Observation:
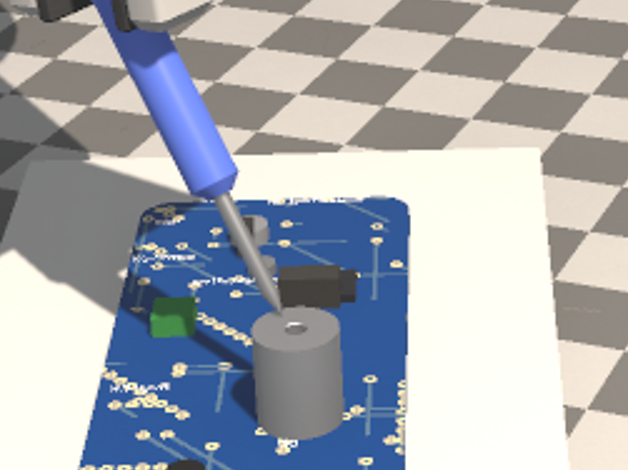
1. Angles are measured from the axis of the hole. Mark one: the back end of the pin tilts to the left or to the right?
left
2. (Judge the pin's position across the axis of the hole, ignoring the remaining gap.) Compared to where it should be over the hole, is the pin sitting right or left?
left
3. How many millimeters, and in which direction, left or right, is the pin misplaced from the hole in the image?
1.6 mm, left
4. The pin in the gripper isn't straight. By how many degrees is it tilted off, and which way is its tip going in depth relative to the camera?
27°, tip toward the camera
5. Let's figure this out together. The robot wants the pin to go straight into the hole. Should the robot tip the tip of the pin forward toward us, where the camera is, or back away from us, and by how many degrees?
Back away from us, 27 degrees.
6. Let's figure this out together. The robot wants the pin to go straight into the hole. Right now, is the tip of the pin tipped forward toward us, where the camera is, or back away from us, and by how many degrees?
Forward toward us, 27 degrees.
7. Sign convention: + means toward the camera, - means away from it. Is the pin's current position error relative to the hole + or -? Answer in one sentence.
The error is -.
